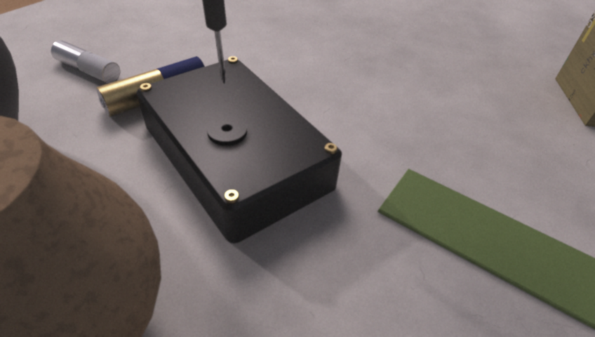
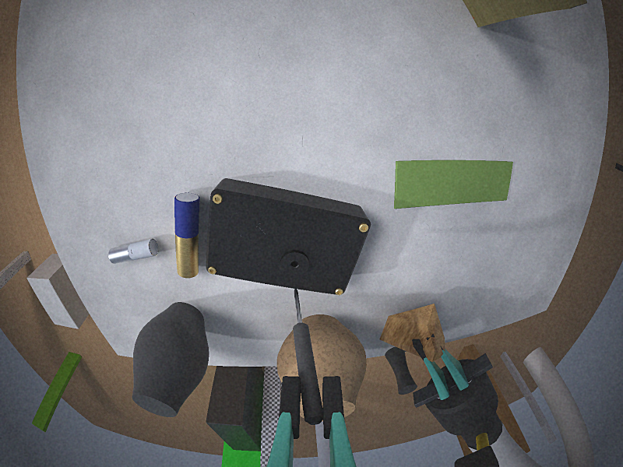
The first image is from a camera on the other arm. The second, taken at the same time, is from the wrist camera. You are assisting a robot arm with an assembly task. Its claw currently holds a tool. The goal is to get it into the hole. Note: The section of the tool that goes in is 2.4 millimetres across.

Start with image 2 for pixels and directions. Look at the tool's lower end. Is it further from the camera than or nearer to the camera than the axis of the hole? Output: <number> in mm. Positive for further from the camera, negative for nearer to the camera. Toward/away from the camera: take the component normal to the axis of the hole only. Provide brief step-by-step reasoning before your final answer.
Image 2: leading end at (295, 287), hole at (294, 264)
Image 1: leading end at (224, 83), hole at (226, 127)
Let g be the gap along the axis, d the offset away from image 2's camera, and s the offset to the right in image 2
s ≈ 0.0 mm
In image 2 it looks 13.6 mm out along the axis: 0.57 g + 0.82 d = 13.6
In image 1 it looks 19.8 mm out along the axis: 0.77 g - 0.4 d - 0.5 s = 19.8
Solving: g = 25.2 mm, d = -0.9 mm
Answer: -0.9
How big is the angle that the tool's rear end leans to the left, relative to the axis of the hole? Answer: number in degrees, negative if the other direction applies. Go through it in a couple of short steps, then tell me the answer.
Leading end at (295, 287)
50 mm back along its center line: (305, 361)
If it were straight, that would be at (297, 356)
The difference has a component of 7.7 px to the right
At about 2.2 px/mm, that's 7.7 / 2.2 = 3.5 mm
Its rear end leans asin(3.5 / 50) = 4° that way, so its leading end points to the left
Answer: -4
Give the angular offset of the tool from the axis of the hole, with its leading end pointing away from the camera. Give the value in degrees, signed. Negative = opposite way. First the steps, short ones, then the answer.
Leading end at (295, 287)
50 mm back along its center line: (305, 361)
If it were straight, that would be at (297, 356)
The difference has a component of 5.6 px further from the camera
At about 1.21 px/mm, that's 5.6 / 1.21 = 4.6 mm
Its rear end leans asin(4.6 / 50) = 5° that way, so its leading end points nearer to the camera
Answer: -5
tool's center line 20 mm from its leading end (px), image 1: (219, 45)
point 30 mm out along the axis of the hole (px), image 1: (221, 75)
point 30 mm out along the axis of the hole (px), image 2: (295, 293)
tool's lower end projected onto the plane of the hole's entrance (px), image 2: (294, 263)
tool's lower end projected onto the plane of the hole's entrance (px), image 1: (228, 127)
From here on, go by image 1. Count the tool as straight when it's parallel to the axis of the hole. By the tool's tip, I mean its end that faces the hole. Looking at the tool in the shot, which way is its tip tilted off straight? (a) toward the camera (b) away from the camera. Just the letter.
b
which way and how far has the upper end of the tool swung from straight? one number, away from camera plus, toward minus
-7°
